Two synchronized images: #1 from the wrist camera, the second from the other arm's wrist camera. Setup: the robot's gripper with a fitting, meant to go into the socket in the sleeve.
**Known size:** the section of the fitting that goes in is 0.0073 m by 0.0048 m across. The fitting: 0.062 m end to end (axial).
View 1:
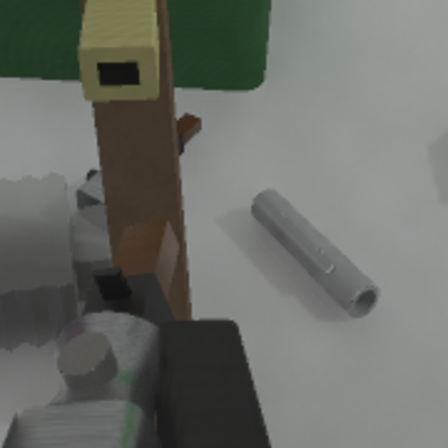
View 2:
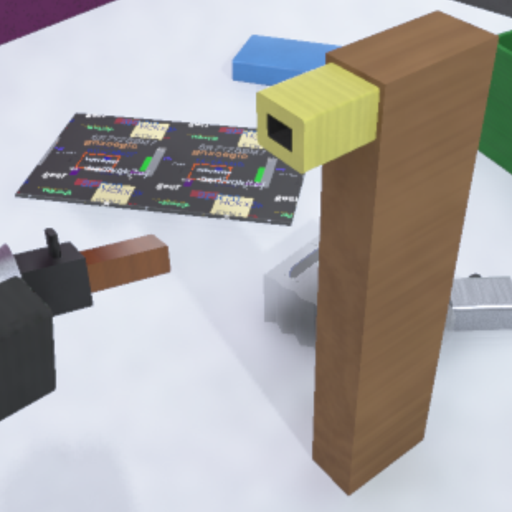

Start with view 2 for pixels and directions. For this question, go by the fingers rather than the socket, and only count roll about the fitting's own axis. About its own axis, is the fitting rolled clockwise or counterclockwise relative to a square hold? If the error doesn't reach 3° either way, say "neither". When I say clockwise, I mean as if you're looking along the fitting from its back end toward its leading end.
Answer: Counterclockwise
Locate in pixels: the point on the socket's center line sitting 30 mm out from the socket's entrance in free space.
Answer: (139, 193)
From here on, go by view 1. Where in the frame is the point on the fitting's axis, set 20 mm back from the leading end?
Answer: (125, 333)
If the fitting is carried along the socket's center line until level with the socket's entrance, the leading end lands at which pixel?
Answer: (153, 113)
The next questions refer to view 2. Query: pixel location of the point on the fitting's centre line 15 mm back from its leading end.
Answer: (75, 274)
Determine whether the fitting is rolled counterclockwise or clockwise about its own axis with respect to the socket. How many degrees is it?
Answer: 18° counterclockwise
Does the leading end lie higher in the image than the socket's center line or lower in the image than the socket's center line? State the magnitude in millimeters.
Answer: 10.7 mm lower
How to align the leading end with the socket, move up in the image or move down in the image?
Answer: Up
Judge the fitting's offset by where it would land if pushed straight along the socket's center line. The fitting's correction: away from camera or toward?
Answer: Toward the camera.
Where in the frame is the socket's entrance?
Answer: (279, 132)
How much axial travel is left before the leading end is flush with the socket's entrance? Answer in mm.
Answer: 30.3 mm
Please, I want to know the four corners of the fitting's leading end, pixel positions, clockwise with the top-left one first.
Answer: (152, 233), (168, 245), (171, 272), (156, 259)
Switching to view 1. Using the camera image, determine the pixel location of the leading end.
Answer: (152, 235)
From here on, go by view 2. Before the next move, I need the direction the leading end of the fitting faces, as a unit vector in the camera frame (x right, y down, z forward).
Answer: [0.87, -0.23, 0.43]
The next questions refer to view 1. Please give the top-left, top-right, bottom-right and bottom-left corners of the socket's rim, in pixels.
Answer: (96, 63), (137, 61), (140, 85), (99, 86)
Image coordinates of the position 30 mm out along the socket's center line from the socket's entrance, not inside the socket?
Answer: (110, 187)
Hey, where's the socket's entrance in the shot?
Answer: (118, 74)
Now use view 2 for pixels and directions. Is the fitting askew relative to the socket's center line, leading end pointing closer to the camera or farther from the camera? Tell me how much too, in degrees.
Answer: 3° closer
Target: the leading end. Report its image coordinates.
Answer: (162, 252)
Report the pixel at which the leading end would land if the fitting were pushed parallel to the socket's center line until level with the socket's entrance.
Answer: (298, 186)
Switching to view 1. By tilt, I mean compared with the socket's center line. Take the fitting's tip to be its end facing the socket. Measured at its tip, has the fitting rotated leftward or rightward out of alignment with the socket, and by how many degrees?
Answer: Rightward, 10°
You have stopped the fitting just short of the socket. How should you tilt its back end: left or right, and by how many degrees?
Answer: Right, 10°
